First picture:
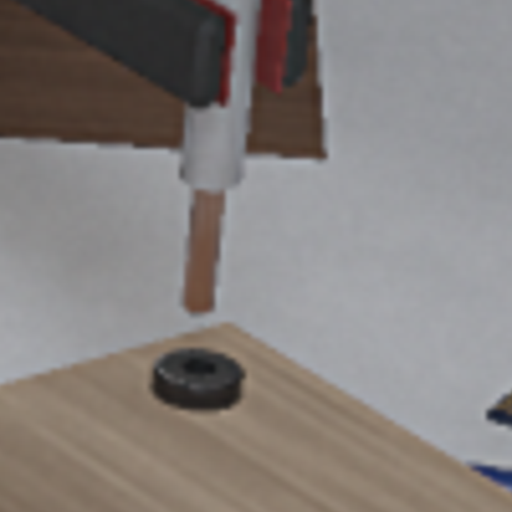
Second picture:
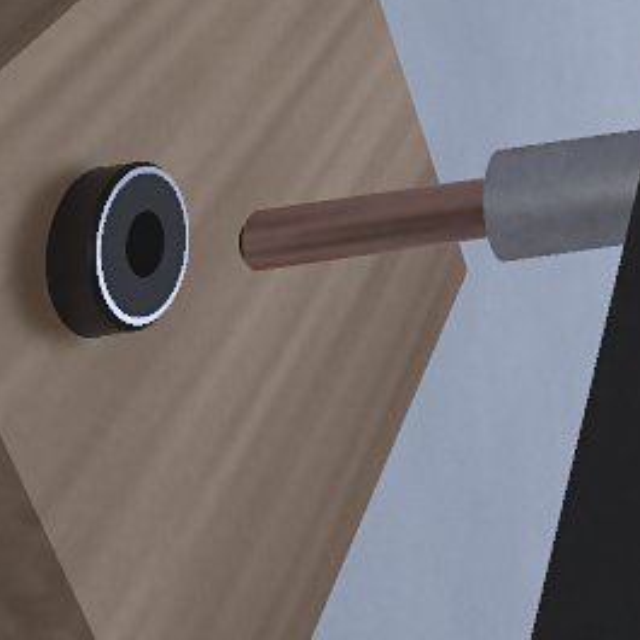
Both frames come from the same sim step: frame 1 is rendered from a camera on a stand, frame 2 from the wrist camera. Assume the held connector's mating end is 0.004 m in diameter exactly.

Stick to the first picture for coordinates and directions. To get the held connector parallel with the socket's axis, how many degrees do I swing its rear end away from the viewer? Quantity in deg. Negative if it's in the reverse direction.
2.1
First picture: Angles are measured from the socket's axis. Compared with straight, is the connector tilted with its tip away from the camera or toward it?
It's tilted with its tip away from the camera.
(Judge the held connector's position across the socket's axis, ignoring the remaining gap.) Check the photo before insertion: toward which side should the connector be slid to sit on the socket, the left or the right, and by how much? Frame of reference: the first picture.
The right, 0.9 mm
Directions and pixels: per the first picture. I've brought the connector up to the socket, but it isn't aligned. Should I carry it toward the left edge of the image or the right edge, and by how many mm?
The right edge, 0.9 mm
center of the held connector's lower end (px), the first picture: (197, 310)
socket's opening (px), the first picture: (198, 367)
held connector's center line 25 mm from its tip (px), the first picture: (216, 124)
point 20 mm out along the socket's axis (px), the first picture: (214, 218)
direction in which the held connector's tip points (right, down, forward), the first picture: [-0.01, 0.86, 0.51]
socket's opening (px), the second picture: (145, 243)
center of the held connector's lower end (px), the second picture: (249, 241)
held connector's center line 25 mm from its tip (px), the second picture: (601, 190)
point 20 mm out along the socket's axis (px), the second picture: (418, 202)
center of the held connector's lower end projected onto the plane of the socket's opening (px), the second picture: (144, 257)
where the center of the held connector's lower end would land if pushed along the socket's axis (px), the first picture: (191, 366)
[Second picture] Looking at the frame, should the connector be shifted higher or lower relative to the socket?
Higher
